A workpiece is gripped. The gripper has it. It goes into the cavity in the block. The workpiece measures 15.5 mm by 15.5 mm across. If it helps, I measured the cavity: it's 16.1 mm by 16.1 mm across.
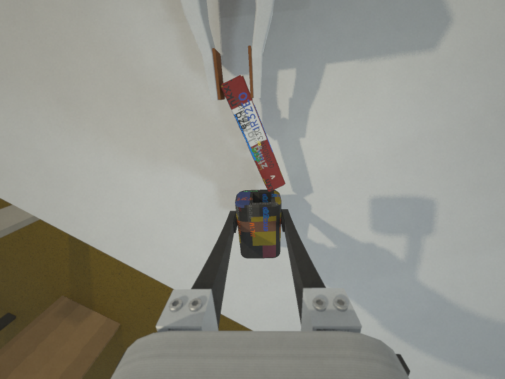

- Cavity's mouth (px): [262, 197]
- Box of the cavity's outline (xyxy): [252, 192, 272, 202]
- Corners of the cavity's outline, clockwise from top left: [252, 192], [271, 192], [272, 202], [252, 202]
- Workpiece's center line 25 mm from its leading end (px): [264, 159]
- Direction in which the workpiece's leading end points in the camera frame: [0.40, 0.81, 0.44]
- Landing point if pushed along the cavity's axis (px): [275, 194]
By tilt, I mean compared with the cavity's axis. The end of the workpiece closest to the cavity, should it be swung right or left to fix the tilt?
It should be swung left.
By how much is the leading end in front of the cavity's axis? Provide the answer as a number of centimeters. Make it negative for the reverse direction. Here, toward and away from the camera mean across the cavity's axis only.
-0.49
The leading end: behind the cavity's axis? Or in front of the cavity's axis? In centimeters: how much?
0.49 cm behind
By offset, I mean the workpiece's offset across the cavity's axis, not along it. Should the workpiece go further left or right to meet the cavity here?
left
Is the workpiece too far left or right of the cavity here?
right
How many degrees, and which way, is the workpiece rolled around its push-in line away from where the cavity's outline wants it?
11° counterclockwise.
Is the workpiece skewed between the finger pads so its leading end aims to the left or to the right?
Right
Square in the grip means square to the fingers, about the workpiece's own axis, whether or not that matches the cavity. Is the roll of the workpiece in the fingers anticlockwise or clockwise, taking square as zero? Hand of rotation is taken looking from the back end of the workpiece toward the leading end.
Anticlockwise
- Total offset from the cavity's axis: 1.23 cm
